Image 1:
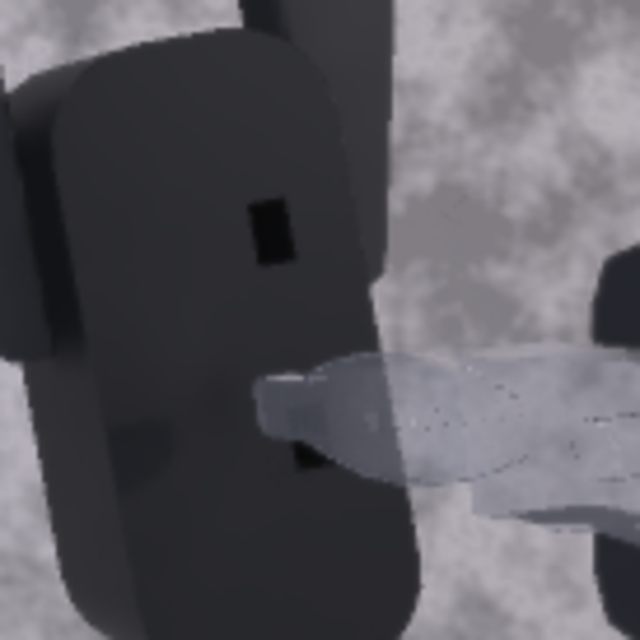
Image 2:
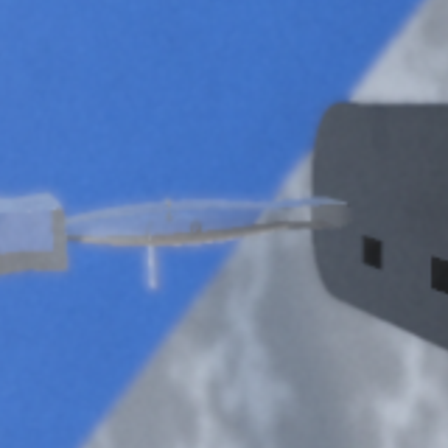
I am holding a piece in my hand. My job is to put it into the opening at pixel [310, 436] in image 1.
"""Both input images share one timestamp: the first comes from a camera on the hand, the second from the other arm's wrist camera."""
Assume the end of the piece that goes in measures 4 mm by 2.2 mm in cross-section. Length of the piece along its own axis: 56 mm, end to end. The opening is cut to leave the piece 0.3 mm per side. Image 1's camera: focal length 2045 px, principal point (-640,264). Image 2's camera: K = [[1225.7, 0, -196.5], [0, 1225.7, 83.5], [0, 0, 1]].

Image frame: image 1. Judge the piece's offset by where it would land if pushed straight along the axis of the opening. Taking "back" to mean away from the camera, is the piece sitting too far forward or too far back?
too far forward

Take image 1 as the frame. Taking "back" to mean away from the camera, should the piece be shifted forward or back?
back

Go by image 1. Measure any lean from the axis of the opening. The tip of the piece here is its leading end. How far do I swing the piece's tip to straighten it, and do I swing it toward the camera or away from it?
5°, away from the camera

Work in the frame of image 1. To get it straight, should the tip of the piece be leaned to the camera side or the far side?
Lean it 5° to the far side.

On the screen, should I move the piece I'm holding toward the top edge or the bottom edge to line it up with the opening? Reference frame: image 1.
bottom

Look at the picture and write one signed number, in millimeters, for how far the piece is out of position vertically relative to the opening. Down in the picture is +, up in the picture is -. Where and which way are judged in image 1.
-1.7 mm

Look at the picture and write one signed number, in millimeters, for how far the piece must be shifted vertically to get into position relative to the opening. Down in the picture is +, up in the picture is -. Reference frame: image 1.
+1.7 mm

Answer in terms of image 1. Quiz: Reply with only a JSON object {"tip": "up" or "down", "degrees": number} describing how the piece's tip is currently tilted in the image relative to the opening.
{"tip": "down", "degrees": 2}

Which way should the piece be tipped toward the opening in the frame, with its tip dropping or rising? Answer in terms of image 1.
rising

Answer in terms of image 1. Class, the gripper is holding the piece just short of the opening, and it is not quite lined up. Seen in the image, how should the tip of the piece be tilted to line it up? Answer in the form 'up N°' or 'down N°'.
up 2°
